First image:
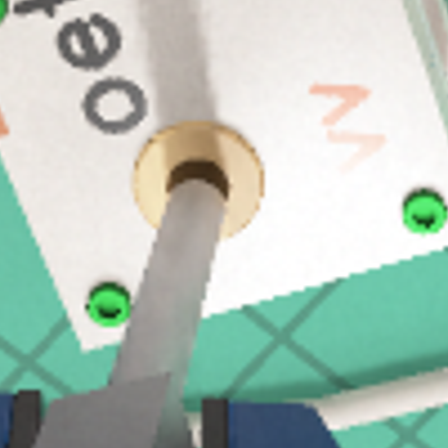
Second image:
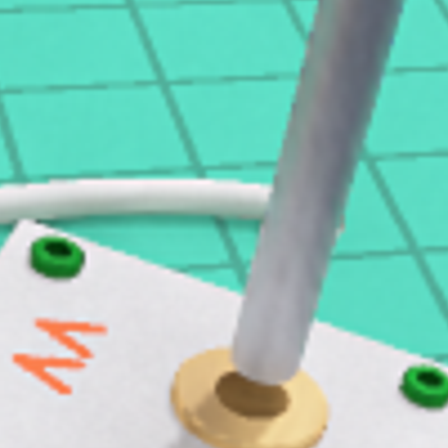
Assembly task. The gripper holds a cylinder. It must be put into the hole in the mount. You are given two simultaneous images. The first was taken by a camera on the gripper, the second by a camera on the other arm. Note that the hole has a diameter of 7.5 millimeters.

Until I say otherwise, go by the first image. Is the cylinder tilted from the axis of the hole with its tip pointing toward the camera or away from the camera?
away

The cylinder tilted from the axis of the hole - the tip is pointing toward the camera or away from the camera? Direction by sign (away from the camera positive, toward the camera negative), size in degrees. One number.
4.8

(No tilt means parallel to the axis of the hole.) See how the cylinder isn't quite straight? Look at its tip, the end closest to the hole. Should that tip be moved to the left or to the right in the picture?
Left

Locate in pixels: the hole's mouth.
[198, 187]

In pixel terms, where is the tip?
[196, 208]

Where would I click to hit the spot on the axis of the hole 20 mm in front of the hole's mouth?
[188, 271]

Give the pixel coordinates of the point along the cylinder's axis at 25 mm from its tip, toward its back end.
[169, 300]

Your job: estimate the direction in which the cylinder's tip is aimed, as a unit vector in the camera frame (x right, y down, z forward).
[0.09, -0.24, 0.97]

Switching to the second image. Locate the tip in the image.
[265, 358]

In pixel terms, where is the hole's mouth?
[252, 394]

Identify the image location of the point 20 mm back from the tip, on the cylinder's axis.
[308, 199]

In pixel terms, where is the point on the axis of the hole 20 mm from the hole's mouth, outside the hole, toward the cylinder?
[295, 226]

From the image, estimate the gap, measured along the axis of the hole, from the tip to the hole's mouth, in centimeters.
0.42 cm

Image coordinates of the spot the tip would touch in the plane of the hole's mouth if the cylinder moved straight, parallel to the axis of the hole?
[256, 392]

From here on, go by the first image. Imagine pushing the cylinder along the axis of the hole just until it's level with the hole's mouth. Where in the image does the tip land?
[197, 192]
